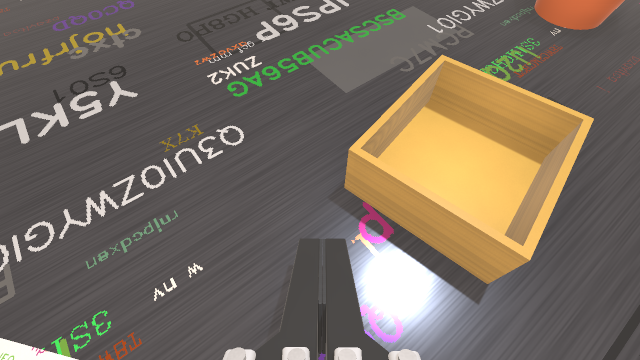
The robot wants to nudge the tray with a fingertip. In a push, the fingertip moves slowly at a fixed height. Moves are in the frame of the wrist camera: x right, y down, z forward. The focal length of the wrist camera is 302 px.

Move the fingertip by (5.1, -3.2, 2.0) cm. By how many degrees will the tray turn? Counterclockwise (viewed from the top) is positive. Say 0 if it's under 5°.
0
